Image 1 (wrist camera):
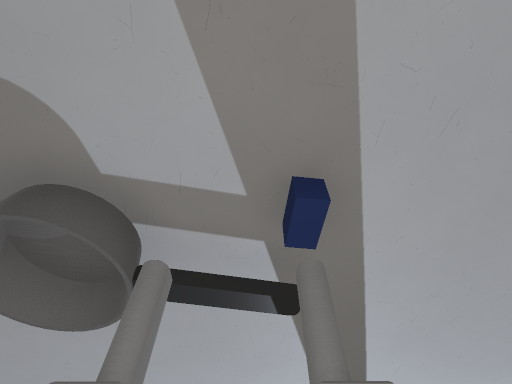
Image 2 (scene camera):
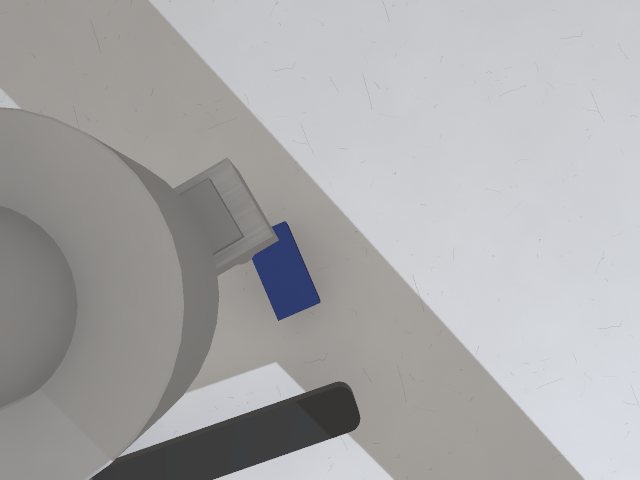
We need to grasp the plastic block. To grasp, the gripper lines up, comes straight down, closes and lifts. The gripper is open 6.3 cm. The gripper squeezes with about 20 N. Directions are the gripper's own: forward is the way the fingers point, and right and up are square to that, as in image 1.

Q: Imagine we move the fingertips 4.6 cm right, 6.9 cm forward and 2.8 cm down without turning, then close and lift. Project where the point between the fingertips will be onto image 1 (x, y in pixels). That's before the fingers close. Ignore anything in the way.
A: (303, 223)

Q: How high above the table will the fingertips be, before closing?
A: 1.3 cm

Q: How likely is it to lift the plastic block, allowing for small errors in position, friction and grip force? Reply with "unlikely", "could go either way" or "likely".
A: likely

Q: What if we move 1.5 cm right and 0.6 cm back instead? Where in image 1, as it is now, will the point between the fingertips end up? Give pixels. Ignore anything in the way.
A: (263, 280)

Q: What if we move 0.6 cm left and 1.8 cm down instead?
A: (224, 294)

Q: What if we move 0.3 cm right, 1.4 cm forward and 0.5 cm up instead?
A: (241, 244)

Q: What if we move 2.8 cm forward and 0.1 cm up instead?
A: (236, 232)

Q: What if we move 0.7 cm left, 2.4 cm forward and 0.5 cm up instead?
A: (223, 231)

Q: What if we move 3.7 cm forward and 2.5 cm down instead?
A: (239, 253)

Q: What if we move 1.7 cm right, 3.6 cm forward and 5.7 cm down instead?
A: (265, 285)

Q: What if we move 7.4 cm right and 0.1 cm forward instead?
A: (381, 269)
